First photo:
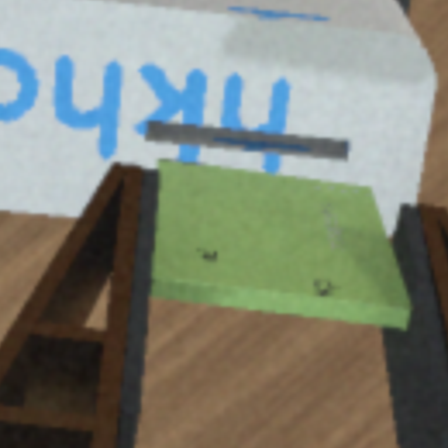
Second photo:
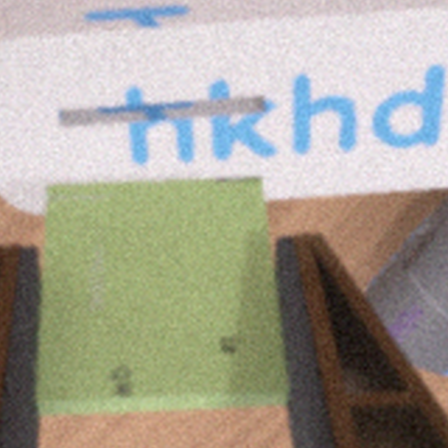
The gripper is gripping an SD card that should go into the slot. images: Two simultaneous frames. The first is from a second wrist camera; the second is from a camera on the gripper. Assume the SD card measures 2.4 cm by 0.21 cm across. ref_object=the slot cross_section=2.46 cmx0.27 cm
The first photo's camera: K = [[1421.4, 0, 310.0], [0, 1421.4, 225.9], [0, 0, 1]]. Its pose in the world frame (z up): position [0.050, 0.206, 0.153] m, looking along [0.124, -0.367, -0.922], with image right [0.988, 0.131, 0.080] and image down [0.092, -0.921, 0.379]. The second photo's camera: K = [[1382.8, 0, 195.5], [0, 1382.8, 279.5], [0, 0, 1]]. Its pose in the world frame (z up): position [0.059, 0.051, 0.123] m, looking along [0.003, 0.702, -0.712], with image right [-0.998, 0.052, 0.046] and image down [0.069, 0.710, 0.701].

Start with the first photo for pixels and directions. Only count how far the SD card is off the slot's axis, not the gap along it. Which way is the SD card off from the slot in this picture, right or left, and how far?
Right, 1 mm
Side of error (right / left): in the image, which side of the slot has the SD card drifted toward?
Right
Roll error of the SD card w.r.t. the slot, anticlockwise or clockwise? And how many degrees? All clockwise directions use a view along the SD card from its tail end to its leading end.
2 degrees clockwise
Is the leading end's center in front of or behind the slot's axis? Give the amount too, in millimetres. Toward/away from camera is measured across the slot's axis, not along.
0 mm
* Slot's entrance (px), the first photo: x=248, y=140
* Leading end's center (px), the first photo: x=263, y=180
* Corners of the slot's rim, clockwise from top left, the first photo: x=146, y=119, x=350, y=140, x=347, y=161, x=144, y=141
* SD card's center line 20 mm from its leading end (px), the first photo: x=274, y=251
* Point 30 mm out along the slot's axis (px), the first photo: x=260, y=237
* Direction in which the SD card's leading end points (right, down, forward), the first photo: [-0.08, -0.38, 0.92]
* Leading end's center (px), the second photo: x=154, y=186
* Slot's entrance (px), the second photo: x=162, y=111
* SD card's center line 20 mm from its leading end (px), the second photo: x=159, y=314
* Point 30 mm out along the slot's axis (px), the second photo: x=170, y=289
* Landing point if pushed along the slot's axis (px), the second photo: x=152, y=112
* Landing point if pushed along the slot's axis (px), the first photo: x=258, y=141
